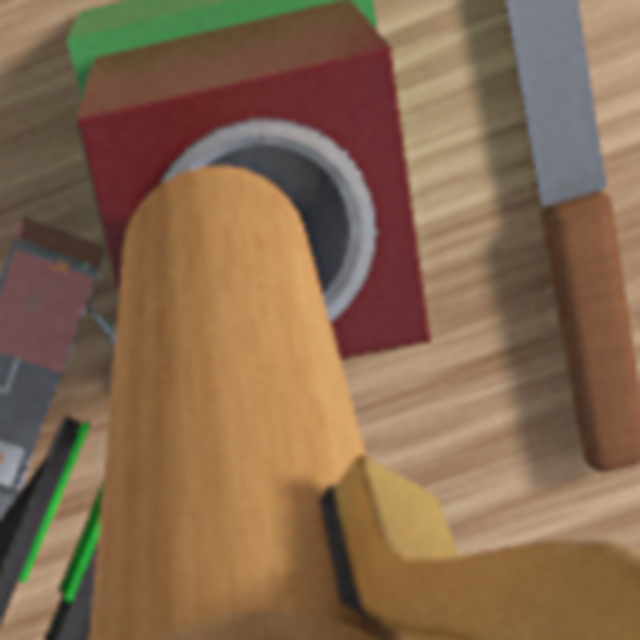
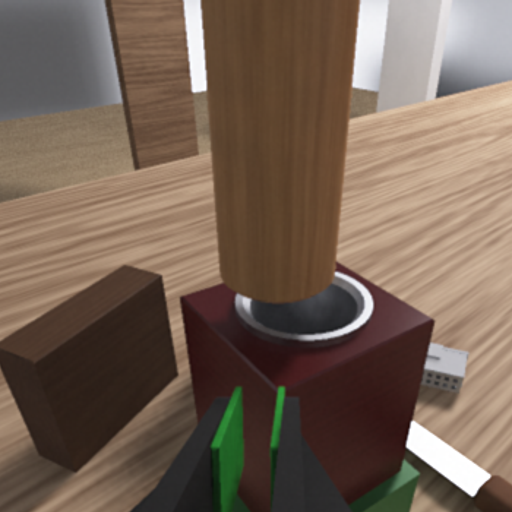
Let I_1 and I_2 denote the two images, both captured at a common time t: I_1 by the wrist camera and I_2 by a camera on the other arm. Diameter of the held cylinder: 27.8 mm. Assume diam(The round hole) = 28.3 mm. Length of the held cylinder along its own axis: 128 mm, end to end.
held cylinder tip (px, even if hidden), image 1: (214, 255)
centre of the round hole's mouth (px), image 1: (261, 238)
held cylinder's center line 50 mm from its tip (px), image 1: (226, 380)
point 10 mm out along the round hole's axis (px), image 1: (264, 256)
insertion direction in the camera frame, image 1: [0.02, -0.47, 0.88]
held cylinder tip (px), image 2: (277, 275)
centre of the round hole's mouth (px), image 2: (304, 299)
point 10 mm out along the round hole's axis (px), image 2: (305, 264)
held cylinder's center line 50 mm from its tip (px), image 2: (280, 32)
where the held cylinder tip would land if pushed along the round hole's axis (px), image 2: (277, 305)
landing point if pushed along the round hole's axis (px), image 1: (213, 239)
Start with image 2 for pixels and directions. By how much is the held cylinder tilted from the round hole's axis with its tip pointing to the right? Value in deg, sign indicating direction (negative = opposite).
-1
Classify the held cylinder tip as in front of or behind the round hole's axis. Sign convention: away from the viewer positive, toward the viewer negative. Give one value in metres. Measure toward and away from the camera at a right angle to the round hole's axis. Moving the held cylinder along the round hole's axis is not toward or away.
-0.0032
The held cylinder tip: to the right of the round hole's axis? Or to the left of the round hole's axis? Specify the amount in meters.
left, 0.0068 m
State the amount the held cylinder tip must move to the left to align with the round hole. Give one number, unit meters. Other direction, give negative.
-0.0068
